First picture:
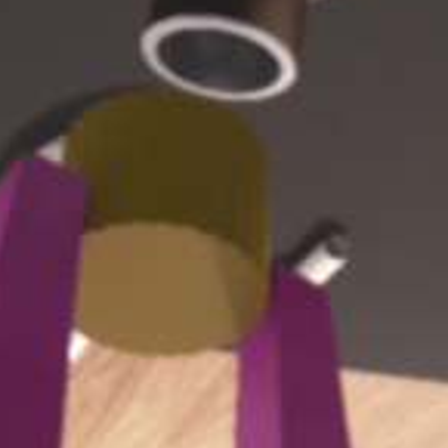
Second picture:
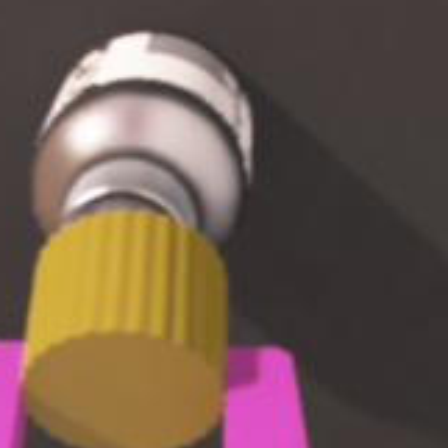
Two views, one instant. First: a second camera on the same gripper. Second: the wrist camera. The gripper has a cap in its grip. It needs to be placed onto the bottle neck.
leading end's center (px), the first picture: [164, 163]
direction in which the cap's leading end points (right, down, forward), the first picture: [0.02, -0.67, 0.74]
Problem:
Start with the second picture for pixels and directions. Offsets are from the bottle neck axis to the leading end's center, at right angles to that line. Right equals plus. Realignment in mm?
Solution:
-1.8 mm
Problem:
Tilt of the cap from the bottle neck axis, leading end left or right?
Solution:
left
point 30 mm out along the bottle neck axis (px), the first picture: [164, 318]
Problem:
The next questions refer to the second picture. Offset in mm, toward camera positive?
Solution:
3.1 mm
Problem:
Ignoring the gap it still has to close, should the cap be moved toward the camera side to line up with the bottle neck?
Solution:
No
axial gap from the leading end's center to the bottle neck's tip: 12.6 mm
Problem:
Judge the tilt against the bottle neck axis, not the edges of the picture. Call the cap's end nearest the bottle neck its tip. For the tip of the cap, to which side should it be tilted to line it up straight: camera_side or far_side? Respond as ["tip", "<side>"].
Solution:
["tip", "far_side"]
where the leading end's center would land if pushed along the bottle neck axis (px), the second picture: [141, 232]
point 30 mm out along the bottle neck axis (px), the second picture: [91, 375]
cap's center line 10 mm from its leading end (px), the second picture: [126, 343]
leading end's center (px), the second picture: [131, 278]
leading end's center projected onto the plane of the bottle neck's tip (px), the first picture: [187, 61]
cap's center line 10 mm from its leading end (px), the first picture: [159, 235]
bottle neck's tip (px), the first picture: [218, 61]
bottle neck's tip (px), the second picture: [122, 250]
